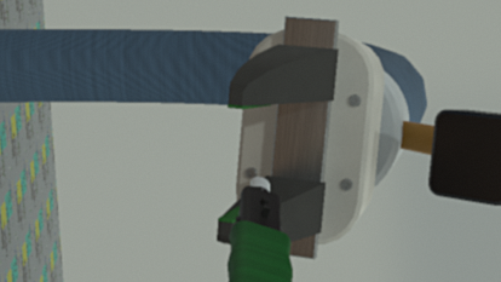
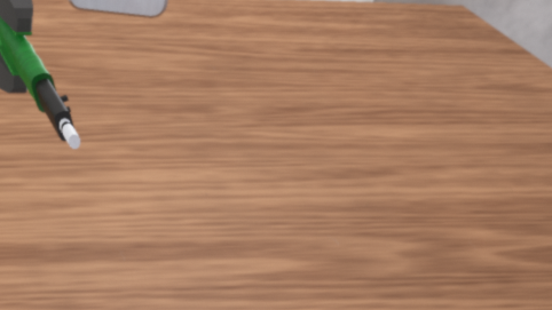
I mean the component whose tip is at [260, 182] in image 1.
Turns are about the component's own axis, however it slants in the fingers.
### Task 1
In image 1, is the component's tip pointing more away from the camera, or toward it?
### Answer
Away

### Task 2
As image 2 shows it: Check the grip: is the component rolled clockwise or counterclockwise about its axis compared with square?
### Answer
Counterclockwise
